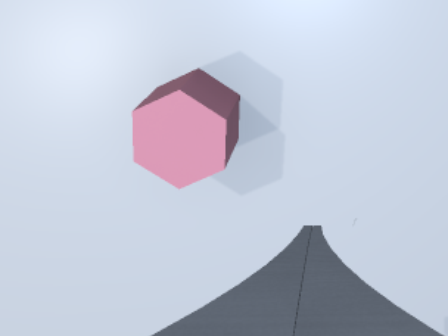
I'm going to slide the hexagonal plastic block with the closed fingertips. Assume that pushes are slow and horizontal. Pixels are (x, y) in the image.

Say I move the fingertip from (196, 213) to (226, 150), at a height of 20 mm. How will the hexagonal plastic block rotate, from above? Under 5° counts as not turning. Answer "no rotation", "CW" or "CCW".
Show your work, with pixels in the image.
In the image, it goes mostly up.
The center of mass is at (189, 126).
The push's line passes right of the center of mass.
Pushing up, right of the center of mass, turns it counterclockwise.
Answer: CCW
